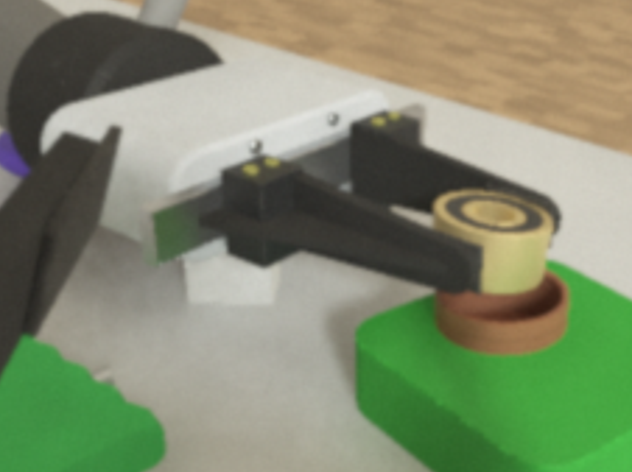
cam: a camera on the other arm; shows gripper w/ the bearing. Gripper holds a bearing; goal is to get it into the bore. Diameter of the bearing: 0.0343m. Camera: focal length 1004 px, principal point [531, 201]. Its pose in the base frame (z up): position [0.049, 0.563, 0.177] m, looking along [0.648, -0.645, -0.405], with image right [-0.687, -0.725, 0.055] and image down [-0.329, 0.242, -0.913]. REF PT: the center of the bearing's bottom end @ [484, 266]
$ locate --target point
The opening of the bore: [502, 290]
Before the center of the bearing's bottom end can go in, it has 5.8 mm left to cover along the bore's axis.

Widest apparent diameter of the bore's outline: 120 px
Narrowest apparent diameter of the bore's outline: 58 px
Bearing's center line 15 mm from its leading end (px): [493, 219]
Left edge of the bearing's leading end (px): [426, 257]
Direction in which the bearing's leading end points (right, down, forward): [-0.17, 0.93, 0.33]
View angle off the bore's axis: 61 deg
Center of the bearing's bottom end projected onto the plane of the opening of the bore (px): [484, 284]
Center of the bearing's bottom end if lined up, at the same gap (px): [503, 272]
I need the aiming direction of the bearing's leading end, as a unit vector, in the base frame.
[0.03, 0.13, -0.99]
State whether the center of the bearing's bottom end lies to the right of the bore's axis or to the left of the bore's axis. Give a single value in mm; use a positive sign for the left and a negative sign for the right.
5.4
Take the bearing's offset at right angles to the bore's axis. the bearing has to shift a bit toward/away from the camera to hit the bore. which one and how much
toward, 3.2 mm
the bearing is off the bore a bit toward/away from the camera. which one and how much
away, 3.2 mm
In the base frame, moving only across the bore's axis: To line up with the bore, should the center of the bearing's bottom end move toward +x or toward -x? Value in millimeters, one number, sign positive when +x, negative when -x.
-6.0
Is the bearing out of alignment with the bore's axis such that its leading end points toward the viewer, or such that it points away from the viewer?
Toward
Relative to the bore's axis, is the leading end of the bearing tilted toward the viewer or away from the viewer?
Toward
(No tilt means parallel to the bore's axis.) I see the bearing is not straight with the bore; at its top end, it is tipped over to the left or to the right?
It is tipped to the right.
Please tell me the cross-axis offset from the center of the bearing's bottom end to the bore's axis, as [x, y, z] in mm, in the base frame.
[-6.0, -1.8, 0.0]
